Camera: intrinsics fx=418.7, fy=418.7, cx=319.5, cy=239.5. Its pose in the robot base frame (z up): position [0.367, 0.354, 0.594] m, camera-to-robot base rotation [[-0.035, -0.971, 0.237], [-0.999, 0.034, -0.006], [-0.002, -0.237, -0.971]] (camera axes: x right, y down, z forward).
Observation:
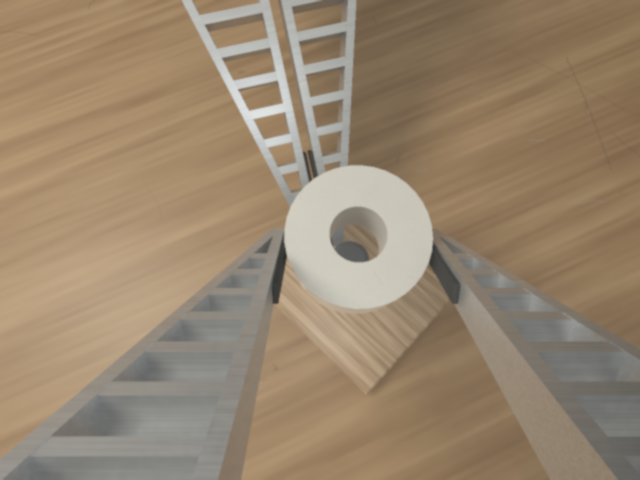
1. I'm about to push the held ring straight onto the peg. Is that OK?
Yes. It's lined up and straight, so slide it straight on.
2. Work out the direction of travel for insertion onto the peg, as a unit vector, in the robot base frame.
[0.00, 0.00, -1.00]
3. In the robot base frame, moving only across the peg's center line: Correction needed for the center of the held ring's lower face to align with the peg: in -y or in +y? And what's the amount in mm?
0 mm
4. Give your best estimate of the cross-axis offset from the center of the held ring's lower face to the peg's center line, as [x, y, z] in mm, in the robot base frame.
[0.5, -0.3, 0.0]
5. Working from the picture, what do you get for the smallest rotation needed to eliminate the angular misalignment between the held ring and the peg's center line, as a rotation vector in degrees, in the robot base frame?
[0, 0, 0]
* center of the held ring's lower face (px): [353, 248]
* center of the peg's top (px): [350, 258]
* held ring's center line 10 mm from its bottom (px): [355, 241]
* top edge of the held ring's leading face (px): [352, 188]
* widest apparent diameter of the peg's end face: 29 px
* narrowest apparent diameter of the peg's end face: 28 px
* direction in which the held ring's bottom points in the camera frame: [0.01, 0.24, 0.97]
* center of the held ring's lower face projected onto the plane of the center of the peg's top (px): [349, 260]
